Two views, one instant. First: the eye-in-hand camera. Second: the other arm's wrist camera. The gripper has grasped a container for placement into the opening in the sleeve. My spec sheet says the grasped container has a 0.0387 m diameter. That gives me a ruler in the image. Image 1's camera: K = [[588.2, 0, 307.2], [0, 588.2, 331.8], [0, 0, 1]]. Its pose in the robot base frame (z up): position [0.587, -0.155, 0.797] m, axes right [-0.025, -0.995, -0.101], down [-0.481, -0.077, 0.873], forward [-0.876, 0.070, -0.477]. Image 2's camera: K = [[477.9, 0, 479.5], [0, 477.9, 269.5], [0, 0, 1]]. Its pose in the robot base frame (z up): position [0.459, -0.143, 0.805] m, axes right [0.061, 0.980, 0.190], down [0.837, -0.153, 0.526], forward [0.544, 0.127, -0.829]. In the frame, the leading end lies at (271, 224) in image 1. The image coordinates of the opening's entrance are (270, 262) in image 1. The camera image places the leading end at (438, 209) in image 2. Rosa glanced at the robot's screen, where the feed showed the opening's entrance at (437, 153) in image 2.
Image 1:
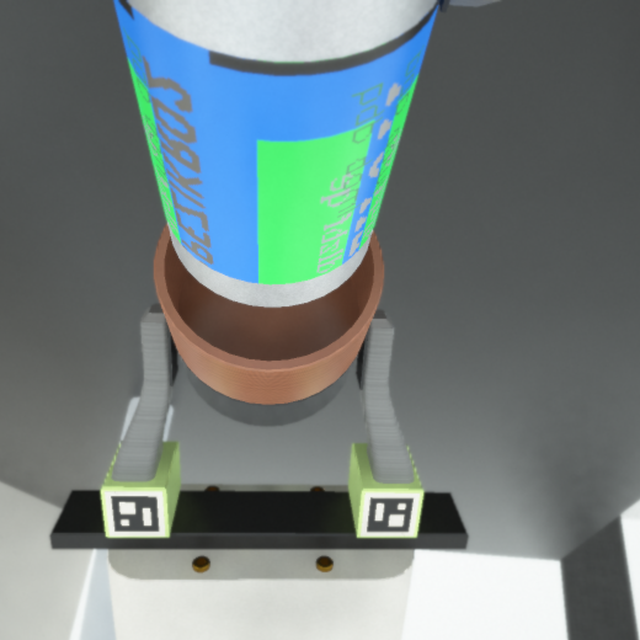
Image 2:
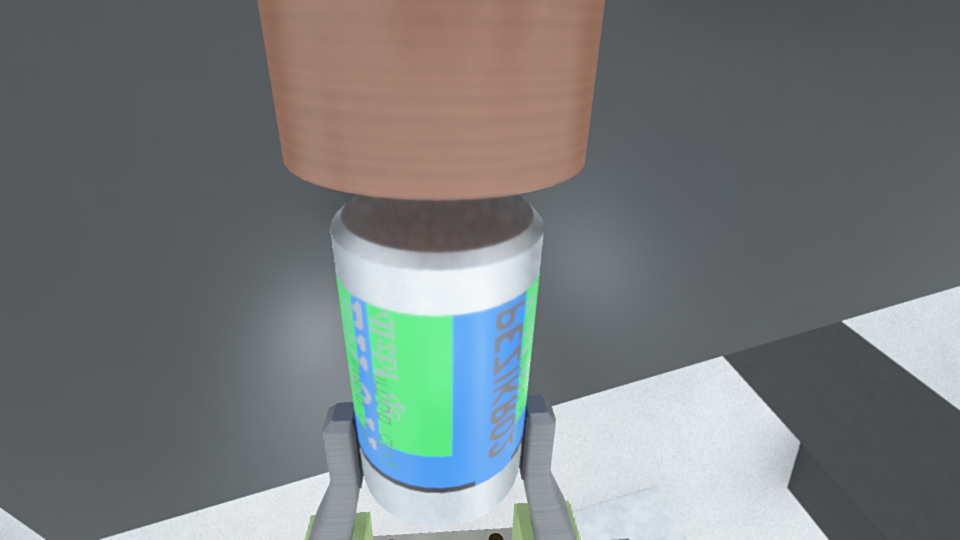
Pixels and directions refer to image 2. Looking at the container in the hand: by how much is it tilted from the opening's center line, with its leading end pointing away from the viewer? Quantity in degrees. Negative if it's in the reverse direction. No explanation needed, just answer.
-2
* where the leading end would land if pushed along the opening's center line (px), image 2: (438, 150)
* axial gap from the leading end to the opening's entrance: 11 mm
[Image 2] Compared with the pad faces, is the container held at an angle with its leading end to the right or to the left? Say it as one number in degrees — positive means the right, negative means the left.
0
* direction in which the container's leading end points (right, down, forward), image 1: [-0.07, 0.43, 0.90]
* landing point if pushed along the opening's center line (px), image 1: (270, 252)
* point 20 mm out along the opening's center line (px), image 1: (271, 206)
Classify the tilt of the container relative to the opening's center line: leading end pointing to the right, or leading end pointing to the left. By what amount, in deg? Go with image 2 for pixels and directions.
0 degrees
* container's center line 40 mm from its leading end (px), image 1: (275, 47)
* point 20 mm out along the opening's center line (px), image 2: (439, 261)
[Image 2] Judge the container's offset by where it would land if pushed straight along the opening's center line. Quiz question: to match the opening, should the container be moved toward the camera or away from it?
Toward it
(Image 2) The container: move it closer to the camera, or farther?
Closer
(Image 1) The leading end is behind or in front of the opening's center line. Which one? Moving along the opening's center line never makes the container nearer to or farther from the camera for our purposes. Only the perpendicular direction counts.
behind
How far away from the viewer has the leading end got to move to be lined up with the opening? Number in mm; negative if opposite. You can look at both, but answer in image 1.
-2
